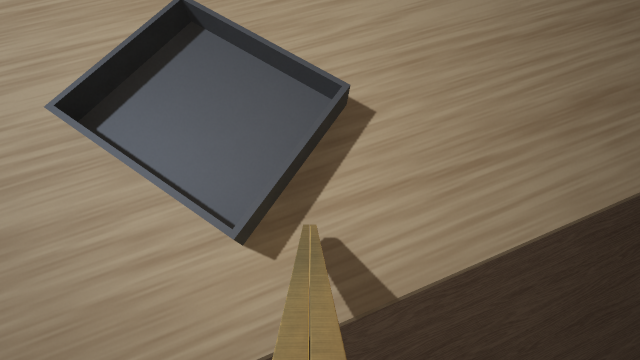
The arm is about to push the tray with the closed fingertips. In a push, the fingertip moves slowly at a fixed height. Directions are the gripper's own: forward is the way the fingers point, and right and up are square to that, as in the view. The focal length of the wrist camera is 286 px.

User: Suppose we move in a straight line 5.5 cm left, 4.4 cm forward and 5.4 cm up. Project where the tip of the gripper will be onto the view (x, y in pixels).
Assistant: [226, 127]

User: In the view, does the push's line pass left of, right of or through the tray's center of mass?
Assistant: Through it

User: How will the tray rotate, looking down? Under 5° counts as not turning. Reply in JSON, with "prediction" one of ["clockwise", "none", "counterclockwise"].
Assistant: {"prediction": "none"}

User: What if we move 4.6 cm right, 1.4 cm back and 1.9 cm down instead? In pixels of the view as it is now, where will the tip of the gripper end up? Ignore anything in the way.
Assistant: [392, 275]

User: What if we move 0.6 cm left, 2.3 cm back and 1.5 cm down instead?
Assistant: [298, 280]

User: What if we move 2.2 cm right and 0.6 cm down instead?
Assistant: [347, 242]
